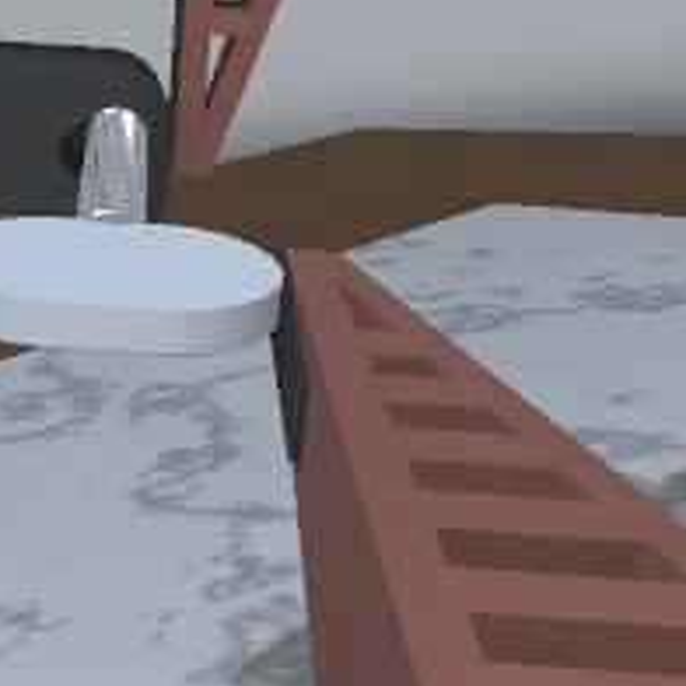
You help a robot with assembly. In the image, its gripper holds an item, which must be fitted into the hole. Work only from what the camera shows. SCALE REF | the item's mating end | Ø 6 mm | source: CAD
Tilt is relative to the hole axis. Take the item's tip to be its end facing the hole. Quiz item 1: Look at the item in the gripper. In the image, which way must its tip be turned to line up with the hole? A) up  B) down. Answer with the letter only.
B
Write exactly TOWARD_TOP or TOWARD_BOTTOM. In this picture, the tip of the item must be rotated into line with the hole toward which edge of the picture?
TOWARD_BOTTOM
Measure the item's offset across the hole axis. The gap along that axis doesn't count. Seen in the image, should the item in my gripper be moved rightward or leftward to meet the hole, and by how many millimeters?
Leftward, 2.9 mm
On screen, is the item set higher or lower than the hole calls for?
higher
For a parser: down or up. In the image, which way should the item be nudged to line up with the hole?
down
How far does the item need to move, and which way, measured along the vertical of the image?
2.9 mm toward the bottom
